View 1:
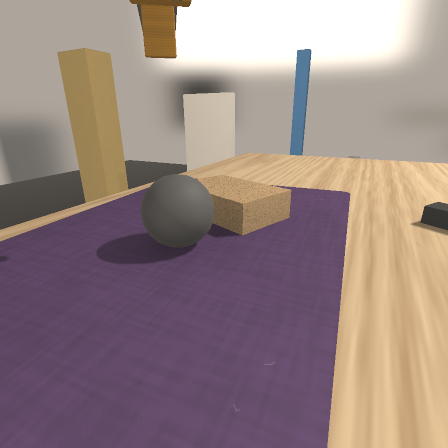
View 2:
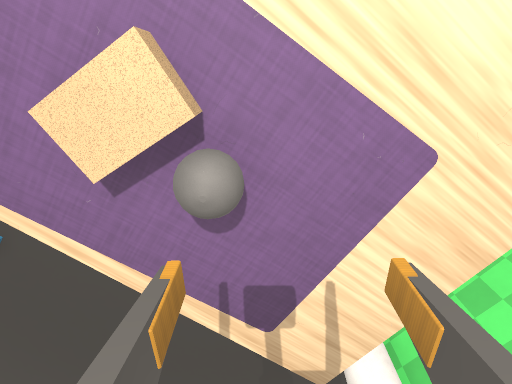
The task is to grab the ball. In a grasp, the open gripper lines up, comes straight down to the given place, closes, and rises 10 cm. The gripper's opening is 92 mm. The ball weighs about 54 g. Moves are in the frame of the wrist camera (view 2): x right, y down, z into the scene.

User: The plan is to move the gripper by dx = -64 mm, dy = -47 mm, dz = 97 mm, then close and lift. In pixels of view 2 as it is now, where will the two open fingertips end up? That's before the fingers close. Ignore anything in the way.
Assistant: (135, 182) and (249, 180)

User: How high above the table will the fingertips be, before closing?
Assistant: 24 mm

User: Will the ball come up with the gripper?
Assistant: Yes.

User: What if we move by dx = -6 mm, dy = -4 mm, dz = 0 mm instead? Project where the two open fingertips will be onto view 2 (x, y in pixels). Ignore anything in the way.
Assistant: (170, 267) and (373, 265)

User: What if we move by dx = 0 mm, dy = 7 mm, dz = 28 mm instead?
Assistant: (197, 274) and (362, 272)

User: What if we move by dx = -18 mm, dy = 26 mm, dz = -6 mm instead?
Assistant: (138, 340) and (351, 339)

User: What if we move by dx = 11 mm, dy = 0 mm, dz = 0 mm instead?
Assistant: (207, 277) and (411, 275)
